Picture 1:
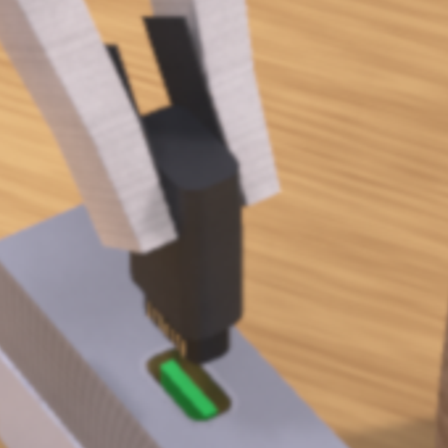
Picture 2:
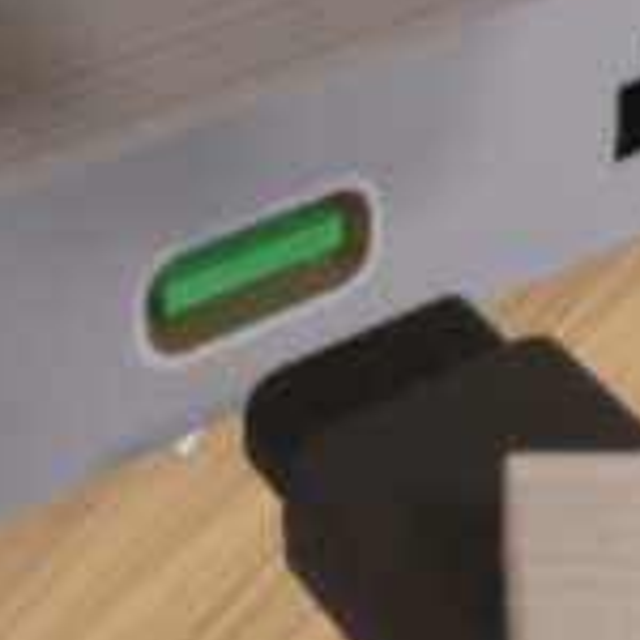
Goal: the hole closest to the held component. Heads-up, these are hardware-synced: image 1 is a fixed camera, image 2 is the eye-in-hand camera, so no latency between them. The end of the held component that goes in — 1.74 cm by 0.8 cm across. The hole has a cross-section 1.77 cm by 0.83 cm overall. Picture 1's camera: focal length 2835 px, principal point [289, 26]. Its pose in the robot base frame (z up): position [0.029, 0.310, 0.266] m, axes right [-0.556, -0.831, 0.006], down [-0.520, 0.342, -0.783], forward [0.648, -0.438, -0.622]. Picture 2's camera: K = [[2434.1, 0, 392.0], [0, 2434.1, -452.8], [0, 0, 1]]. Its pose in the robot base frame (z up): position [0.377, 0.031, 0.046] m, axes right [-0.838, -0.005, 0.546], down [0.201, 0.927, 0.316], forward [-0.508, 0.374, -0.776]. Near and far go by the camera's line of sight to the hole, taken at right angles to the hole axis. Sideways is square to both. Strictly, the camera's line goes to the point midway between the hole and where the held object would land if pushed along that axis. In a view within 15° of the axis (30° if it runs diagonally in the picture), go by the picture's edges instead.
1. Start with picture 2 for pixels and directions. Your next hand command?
It's lined up and straight, so slide it straight in.
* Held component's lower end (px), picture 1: [187, 329]
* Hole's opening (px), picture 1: [188, 384]
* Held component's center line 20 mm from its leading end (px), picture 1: [184, 238]
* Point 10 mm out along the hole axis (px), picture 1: [187, 341]
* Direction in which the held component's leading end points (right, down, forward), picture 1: [-0.01, 0.78, 0.62]
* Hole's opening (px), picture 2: [261, 271]
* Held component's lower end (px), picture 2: [359, 378]
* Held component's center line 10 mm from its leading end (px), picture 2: [446, 474]
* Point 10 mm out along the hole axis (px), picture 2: [338, 355]
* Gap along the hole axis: 12.6 mm
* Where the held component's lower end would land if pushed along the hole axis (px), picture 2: [260, 271]
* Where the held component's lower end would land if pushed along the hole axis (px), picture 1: [188, 384]

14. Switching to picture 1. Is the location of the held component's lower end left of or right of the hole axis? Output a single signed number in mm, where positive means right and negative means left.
0.0
